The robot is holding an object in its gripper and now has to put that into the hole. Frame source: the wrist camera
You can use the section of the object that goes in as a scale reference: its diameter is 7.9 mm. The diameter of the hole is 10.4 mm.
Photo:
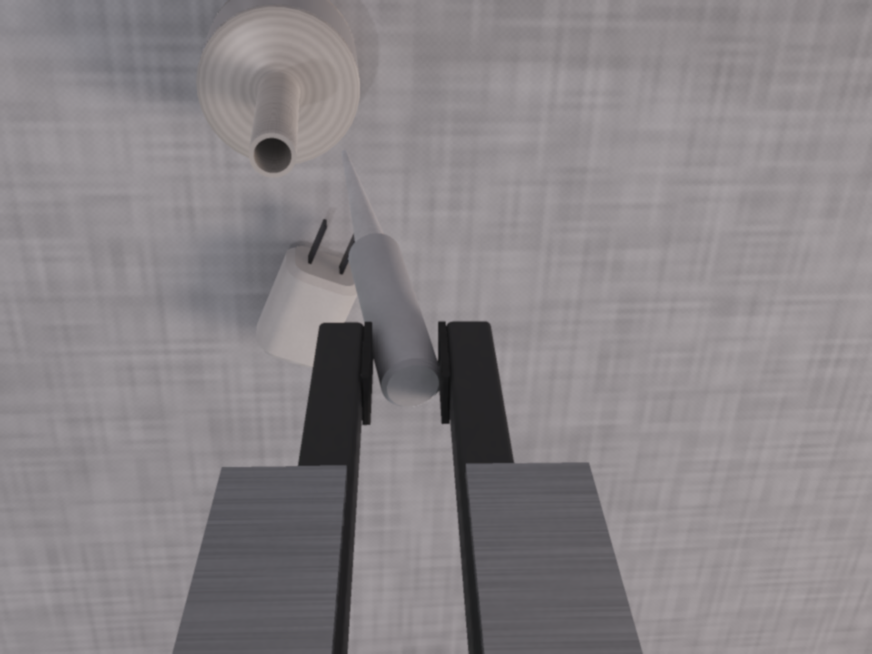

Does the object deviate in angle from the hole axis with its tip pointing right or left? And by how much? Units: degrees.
Left, 6°
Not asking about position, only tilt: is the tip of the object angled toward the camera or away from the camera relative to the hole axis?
Toward
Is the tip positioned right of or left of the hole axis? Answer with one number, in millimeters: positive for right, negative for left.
+19.6
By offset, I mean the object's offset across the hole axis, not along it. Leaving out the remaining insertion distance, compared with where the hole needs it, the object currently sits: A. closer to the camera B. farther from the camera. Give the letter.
A
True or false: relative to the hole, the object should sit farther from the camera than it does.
True
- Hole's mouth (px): (272, 155)
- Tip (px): (344, 152)
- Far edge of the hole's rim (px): (272, 173)
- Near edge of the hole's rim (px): (272, 137)
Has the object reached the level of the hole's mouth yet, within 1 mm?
Yes
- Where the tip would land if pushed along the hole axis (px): (344, 152)
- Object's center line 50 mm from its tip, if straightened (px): (349, 233)
